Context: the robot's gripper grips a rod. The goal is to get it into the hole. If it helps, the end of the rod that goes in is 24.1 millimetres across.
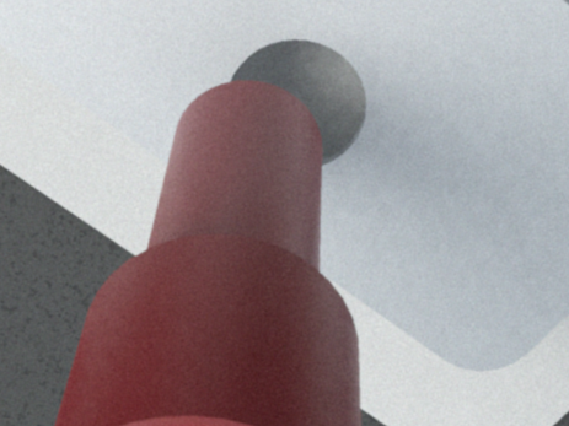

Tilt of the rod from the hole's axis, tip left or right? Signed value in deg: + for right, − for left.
1

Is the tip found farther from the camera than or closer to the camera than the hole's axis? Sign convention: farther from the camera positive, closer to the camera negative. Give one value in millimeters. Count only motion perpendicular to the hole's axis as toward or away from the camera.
-0.3

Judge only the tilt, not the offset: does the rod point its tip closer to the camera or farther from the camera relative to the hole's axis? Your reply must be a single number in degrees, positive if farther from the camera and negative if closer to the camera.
-3

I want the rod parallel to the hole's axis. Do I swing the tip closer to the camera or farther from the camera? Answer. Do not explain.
Farther
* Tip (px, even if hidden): [248, 144]
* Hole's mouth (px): [296, 106]
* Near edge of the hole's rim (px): [300, 39]
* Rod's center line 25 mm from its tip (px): [238, 221]
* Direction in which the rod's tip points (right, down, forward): [0.01, -0.48, 0.88]
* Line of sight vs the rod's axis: 27°

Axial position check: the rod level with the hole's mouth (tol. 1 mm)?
No
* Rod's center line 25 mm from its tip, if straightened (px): [241, 213]
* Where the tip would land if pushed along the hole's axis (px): [252, 102]
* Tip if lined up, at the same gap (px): [294, 149]
